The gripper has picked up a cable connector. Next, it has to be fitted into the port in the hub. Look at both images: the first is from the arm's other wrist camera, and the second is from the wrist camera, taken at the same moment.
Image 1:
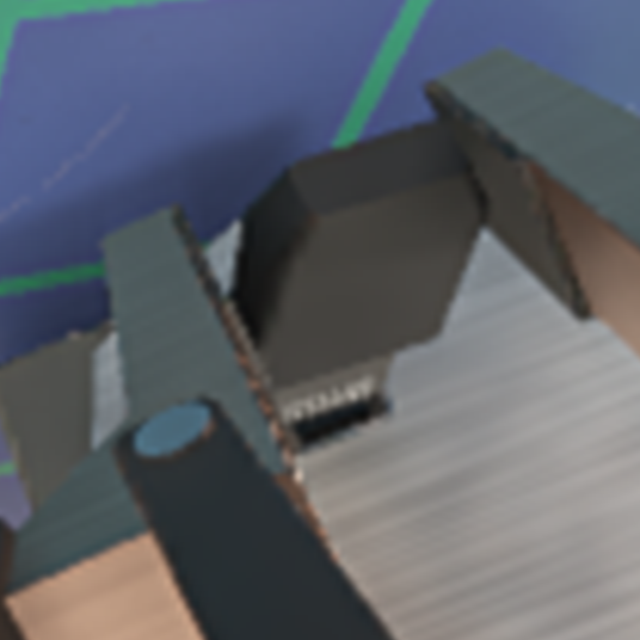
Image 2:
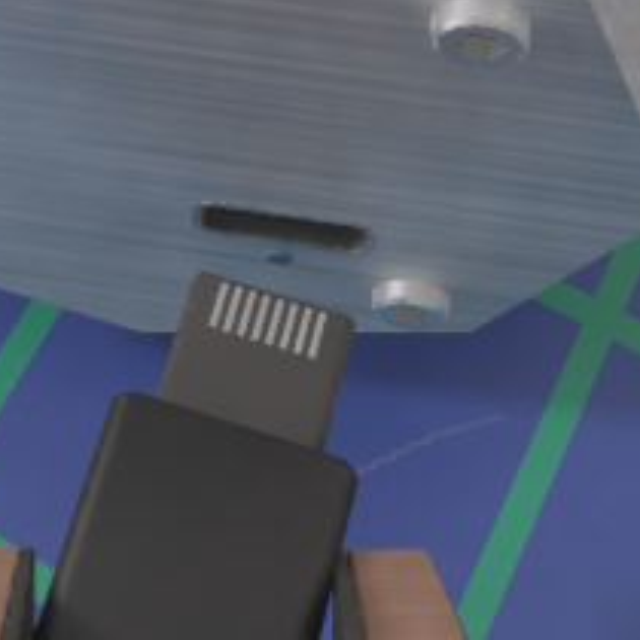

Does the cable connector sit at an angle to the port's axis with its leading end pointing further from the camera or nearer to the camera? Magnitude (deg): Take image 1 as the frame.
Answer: 3° nearer

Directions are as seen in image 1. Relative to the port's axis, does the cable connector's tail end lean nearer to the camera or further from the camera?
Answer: Further

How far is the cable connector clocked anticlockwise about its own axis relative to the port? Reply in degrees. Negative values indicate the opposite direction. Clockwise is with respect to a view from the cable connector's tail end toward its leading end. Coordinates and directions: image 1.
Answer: 0

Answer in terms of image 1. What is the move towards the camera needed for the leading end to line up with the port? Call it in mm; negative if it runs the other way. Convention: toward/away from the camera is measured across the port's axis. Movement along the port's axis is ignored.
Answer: 0.0

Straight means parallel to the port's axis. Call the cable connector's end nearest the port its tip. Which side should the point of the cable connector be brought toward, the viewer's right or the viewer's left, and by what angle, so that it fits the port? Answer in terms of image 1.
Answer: The viewer's right, 8°

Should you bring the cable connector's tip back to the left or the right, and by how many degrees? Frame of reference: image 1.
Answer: The right, 8°
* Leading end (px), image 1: (314, 391)
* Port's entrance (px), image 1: (315, 418)
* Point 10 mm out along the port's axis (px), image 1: (313, 372)
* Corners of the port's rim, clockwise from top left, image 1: (240, 423), (369, 372), (391, 413), (260, 465)
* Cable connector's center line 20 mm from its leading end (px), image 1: (347, 277)
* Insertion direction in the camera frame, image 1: [0.19, 0.53, 0.83]
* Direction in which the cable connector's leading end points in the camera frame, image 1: [0.04, 0.57, 0.82]
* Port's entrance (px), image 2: (283, 228)
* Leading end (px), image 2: (274, 302)
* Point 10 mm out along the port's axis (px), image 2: (267, 354)
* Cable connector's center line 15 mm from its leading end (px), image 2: (218, 499)
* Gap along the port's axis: 6.0 mm
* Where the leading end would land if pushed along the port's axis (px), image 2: (283, 228)
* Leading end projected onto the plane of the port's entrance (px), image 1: (315, 418)
